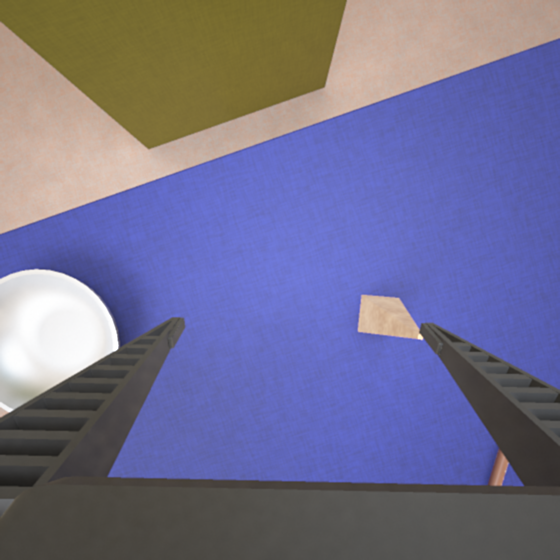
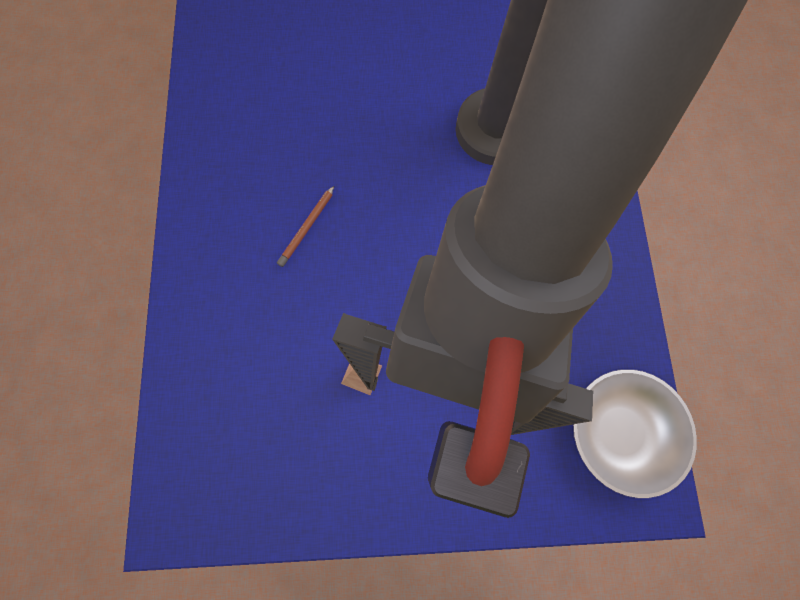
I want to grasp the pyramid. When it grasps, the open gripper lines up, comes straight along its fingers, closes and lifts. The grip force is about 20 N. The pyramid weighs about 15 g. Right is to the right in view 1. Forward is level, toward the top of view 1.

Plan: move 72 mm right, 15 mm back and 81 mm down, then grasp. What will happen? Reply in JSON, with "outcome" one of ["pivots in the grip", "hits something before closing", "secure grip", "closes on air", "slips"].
{"outcome": "secure grip"}
